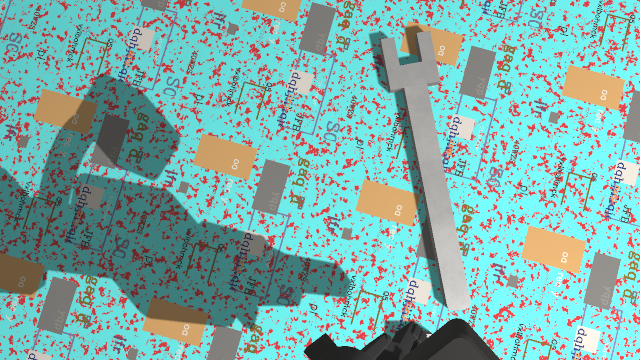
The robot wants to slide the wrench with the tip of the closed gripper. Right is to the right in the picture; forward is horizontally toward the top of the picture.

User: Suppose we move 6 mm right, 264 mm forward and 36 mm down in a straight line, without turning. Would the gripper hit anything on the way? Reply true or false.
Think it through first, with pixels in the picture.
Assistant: Path of the gripper's tip: (412, 335) to (408, 15)
Height above the table: 63 mm to 27 mm
Nothing is in the way.
Answer: false
